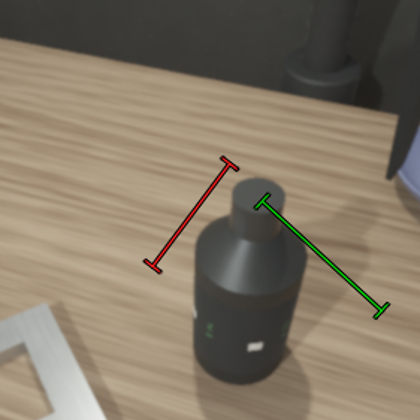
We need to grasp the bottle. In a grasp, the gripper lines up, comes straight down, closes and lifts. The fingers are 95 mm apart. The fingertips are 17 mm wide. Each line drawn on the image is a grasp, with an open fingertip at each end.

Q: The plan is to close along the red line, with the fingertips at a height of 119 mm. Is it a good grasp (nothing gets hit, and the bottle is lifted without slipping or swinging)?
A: No
